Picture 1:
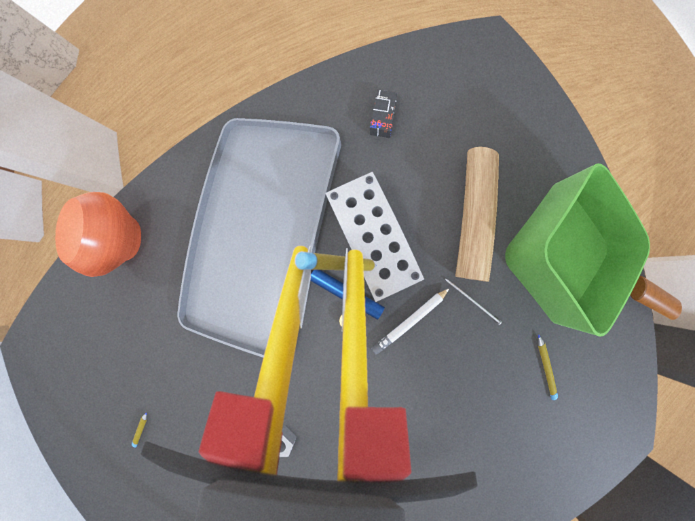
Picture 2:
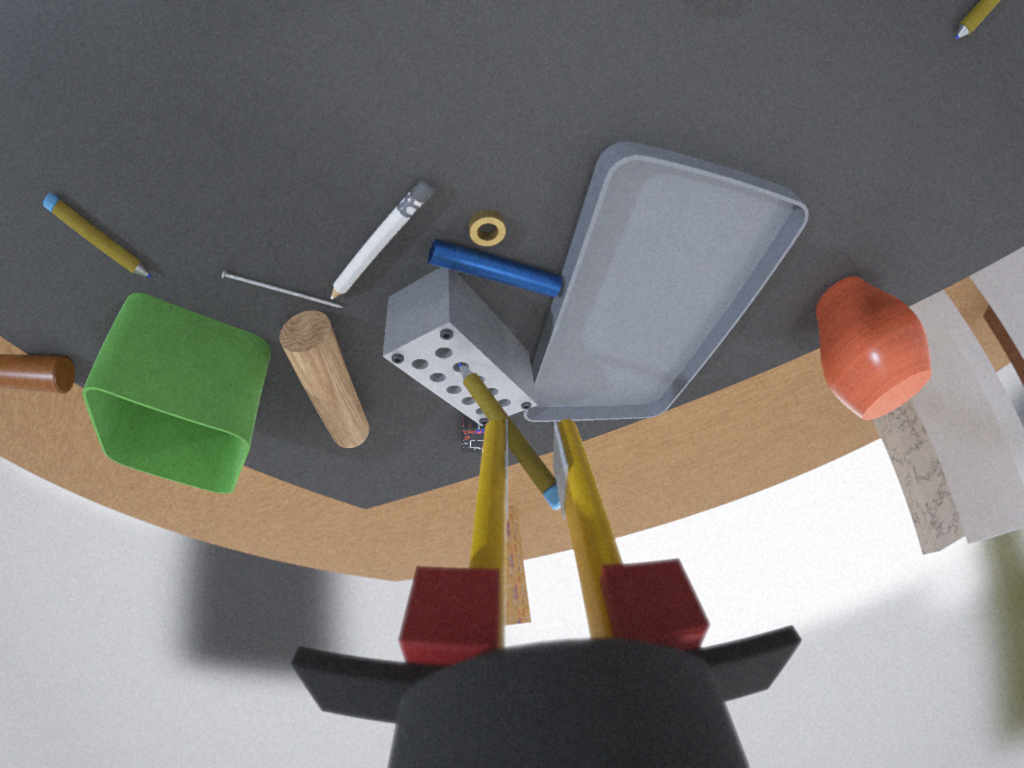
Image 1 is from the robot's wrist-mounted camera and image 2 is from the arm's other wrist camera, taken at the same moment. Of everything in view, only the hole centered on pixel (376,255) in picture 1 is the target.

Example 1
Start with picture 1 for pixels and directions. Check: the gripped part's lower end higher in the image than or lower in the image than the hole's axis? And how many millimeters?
Lower, 7.9 mm
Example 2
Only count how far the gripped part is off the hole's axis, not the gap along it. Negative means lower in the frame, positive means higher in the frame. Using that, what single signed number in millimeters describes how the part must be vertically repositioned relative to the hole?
+7.9 mm
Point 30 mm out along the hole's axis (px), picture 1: (377, 253)
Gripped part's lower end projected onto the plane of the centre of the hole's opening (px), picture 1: (376, 265)
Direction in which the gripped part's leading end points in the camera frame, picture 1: [0.51, 0.04, 0.86]
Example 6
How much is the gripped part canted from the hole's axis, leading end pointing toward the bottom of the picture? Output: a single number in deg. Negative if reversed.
+1
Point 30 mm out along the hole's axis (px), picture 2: (463, 416)
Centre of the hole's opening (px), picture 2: (461, 367)
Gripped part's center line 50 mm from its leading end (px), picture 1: (341, 263)
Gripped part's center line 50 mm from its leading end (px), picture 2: (512, 437)
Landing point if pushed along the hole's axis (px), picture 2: (459, 358)
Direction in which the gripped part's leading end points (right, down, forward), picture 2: [-0.54, -0.69, 0.48]
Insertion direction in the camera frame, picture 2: [-0.11, -0.83, 0.55]
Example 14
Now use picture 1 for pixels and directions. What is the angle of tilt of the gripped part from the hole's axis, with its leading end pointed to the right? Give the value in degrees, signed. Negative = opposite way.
+26
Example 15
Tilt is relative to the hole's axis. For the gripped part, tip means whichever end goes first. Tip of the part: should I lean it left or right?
Left.
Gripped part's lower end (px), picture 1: (376, 265)
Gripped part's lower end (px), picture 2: (459, 363)
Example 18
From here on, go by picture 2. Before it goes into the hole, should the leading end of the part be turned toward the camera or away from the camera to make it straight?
toward
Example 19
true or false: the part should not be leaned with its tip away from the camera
true
